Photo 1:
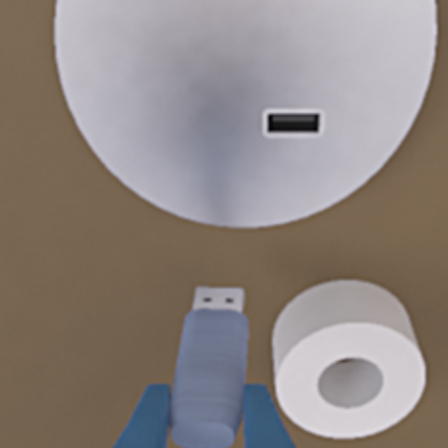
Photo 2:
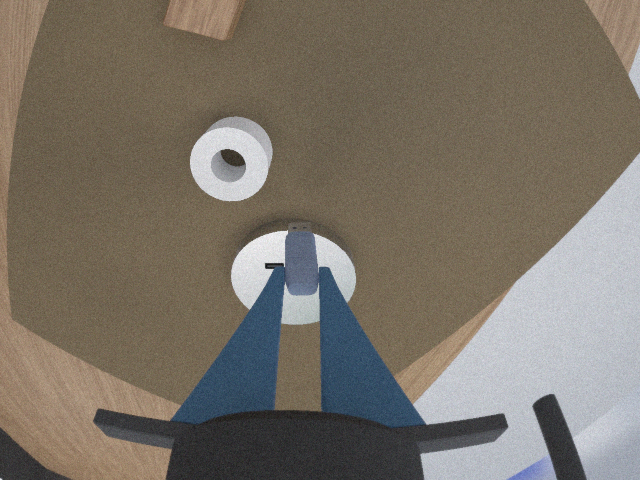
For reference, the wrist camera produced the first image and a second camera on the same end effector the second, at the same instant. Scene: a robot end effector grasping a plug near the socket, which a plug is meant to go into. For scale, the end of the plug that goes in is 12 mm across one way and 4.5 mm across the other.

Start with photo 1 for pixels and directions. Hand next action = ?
Tilt the plug's back end 3° right, pivoting on its tip. Shift the plug 20 mm right and 37 mm toward the camera. Then push it straight in.
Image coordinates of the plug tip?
[220, 295]
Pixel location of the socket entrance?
[293, 123]
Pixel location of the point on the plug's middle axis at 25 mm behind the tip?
[212, 356]
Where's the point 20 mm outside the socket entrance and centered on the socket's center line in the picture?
[300, 156]
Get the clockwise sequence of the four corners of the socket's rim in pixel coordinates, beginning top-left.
[267, 112], [321, 112], [319, 133], [266, 133]
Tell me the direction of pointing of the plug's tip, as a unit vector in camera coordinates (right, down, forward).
[0.06, -0.60, 0.80]
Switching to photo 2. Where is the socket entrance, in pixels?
[274, 266]
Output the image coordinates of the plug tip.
[299, 225]
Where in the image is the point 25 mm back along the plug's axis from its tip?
[300, 253]
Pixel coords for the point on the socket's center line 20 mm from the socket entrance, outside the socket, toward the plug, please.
[271, 287]
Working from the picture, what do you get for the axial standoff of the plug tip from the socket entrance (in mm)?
13 mm
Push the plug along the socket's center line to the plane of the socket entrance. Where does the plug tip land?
[300, 213]
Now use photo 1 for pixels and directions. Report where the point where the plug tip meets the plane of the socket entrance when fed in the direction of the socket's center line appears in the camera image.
[220, 267]
